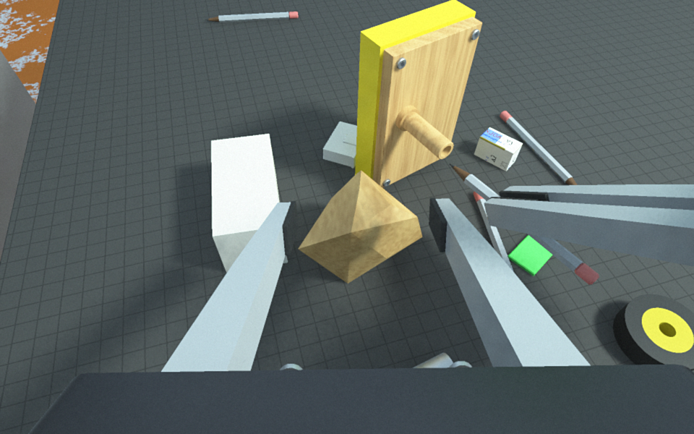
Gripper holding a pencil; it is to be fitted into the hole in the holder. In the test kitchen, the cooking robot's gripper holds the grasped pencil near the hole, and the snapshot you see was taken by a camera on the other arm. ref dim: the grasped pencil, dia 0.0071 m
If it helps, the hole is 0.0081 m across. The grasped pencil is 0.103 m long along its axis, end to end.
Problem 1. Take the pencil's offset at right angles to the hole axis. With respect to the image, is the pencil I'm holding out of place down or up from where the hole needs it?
down
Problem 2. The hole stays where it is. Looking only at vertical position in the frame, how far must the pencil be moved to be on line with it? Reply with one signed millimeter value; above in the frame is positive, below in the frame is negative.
+4 mm
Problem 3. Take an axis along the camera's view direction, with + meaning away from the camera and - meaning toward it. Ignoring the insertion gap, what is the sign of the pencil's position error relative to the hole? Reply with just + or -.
+
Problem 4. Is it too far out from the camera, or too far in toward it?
Too far out from the camera, 10 mm.
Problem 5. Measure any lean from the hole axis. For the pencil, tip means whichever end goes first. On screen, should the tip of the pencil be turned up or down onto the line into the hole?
up
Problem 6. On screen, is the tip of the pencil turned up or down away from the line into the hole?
down
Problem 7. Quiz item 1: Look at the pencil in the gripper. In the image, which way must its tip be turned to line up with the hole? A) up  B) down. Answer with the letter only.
A
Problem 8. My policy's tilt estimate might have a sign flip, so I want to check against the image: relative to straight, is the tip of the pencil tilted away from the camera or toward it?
The tip is tilted toward the camera.
